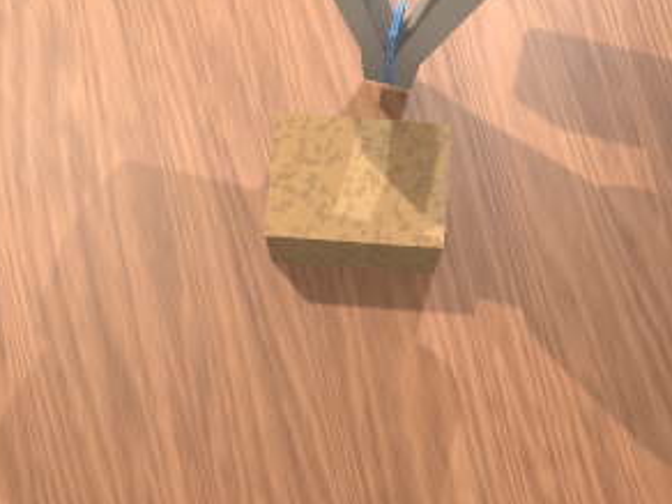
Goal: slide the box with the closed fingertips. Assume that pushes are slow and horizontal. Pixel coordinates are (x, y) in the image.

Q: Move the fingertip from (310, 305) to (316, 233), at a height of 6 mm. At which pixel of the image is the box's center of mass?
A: (357, 195)

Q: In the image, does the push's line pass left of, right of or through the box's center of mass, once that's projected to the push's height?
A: Left of it

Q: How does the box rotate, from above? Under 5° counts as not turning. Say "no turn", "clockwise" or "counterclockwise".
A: clockwise
